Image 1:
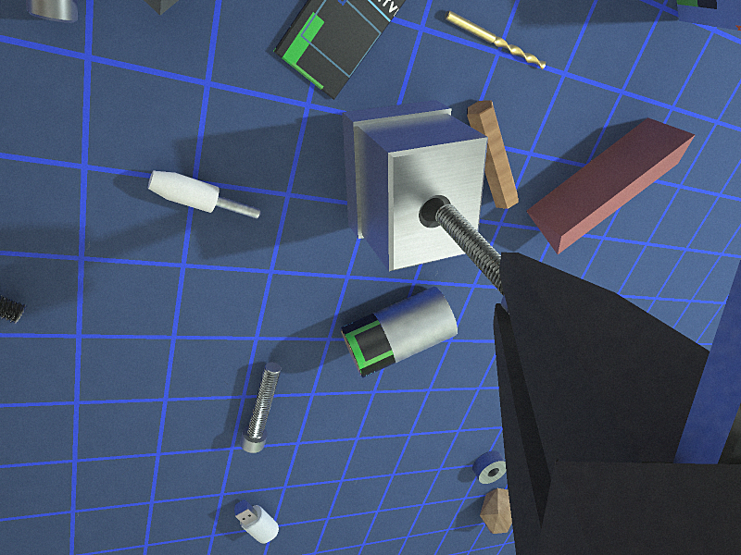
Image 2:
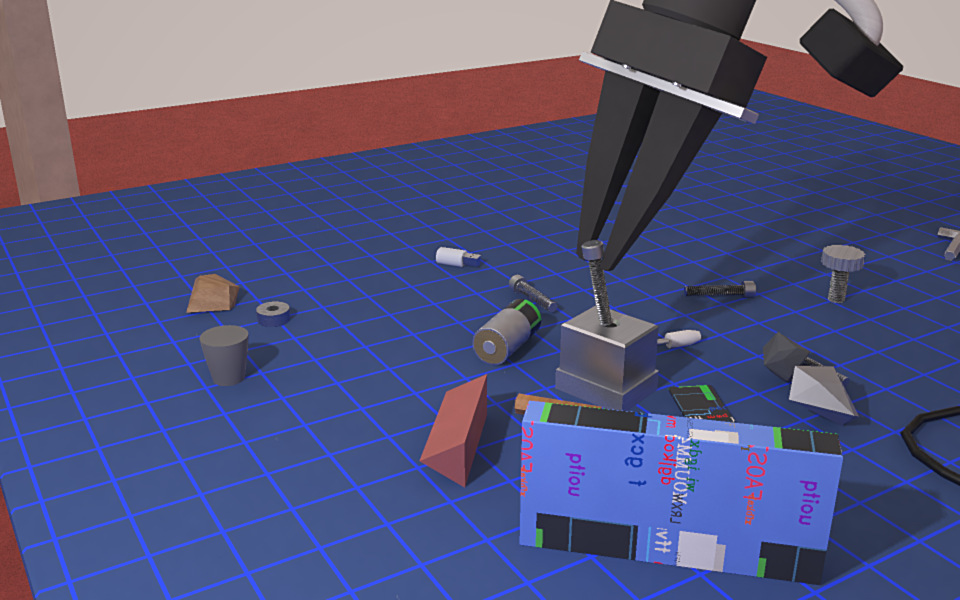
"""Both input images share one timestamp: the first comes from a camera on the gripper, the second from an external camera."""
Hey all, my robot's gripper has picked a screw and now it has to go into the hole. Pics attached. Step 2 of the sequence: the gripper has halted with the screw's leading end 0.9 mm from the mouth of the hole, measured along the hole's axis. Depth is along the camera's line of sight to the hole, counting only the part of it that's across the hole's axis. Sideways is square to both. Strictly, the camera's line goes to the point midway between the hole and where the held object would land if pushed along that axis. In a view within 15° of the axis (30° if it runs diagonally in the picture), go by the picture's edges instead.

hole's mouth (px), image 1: x=435, y=211
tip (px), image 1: x=444, y=213
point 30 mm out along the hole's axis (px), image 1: x=478, y=252
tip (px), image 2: x=605, y=323
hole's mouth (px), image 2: x=609, y=322
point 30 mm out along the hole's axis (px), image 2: x=612, y=276
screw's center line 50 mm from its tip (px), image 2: x=592, y=244
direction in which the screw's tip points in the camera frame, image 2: [0.20, 0.91, 0.36]
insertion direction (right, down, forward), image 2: [0.00, 0.91, 0.42]
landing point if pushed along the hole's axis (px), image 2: x=605, y=324
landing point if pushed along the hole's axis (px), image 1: x=443, y=211
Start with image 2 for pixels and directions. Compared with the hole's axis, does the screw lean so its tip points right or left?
right
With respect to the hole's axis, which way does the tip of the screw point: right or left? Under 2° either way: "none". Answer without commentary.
right
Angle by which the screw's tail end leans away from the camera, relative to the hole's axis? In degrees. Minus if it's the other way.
1.5
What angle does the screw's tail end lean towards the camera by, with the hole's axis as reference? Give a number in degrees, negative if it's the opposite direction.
-1.5
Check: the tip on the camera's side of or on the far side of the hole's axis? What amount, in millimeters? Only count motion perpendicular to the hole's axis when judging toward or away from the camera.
camera's side, 2.4 mm
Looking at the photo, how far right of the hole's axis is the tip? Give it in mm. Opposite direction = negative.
-2.3
